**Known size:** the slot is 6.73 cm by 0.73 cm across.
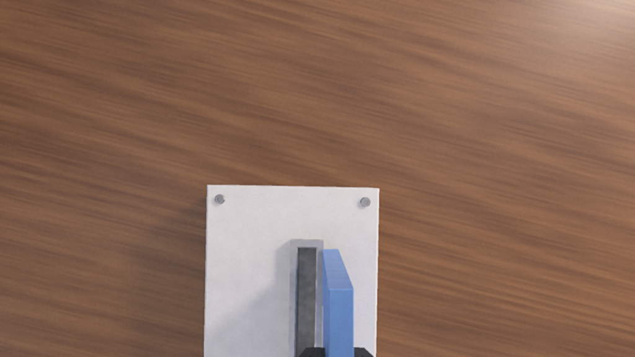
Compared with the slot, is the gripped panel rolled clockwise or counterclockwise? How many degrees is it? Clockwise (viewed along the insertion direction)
counterclockwise, 1°
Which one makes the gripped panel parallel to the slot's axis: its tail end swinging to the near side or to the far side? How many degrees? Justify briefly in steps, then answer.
Leading end at [330, 334]
10 mm back along its center line: [331, 345]
If it were straight, that would be at [331, 345]
The difference has a component of 0.0 px to the near side
At about 2.78 px/mm, that's 0.0 / 2.78 = 0.0 mm
Its tail end leans asin(0.0 / 10) = 0° that way
Final answer: 0°
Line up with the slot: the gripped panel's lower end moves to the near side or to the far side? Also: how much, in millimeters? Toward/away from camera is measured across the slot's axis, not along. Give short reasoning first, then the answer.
Leading end at [330, 334], slot at [305, 335]
Gap along the axis ≈ 0.2 mm
Pushed straight in, it lands at [330, 334]
Its miss has a component of 0.6 px to the near side
Scale that way ≈ 2.59 px/mm
Offset = 0.6 / 2.59 = 0.2 mm
Final answer: far side, 0.2 mm
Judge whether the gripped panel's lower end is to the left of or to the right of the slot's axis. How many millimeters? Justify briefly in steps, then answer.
Leading end at [330, 334], slot at [305, 335]
Gap along the axis ≈ 0.2 mm
Pushed straight in, it lands at [330, 334]
Its miss has a component of 25.2 px right
Scale that way ≈ 2.6 px/mm
Offset = 25.2 / 2.6 = 9.7 mm
Final answer: right, 9.7 mm
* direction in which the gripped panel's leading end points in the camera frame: [-0.01, 0.00, 1.00]
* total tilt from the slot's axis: 0°
